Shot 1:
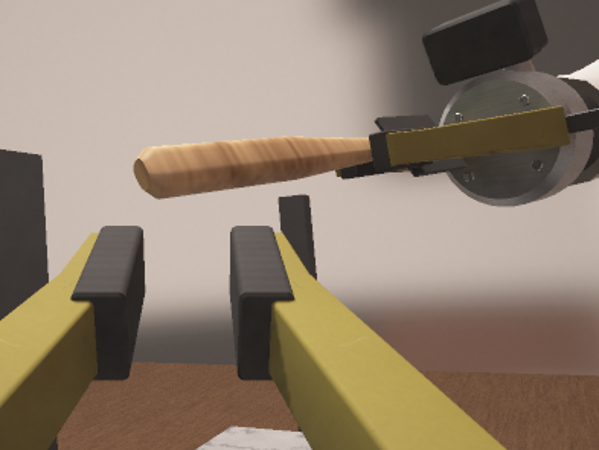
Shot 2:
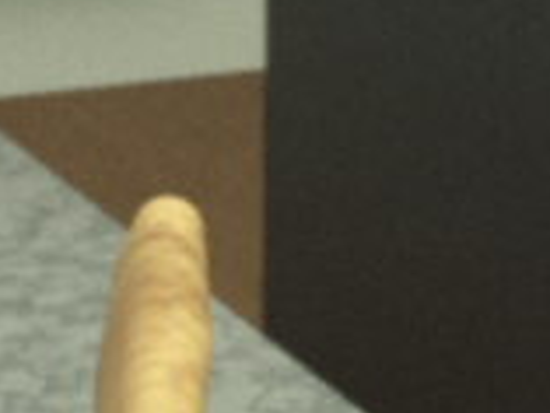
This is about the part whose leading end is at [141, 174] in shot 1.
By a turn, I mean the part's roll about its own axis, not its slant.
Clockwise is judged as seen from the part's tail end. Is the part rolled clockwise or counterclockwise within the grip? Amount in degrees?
Clockwise, 28°
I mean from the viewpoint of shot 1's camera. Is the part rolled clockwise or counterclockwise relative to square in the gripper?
Counterclockwise
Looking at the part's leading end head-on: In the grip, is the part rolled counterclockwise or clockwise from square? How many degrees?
Counterclockwise, 28°
